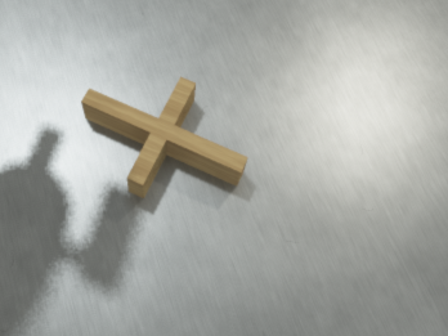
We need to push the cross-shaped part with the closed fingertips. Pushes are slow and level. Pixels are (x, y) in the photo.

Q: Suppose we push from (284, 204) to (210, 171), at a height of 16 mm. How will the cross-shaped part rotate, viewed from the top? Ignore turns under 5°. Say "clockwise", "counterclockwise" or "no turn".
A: no turn
